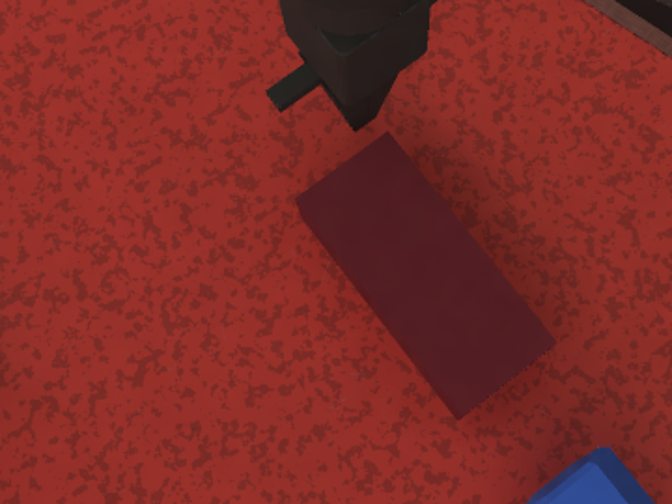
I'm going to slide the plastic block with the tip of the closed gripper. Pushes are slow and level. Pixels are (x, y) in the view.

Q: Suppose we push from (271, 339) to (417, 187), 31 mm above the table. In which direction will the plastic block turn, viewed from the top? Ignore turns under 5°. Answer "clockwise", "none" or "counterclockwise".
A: clockwise
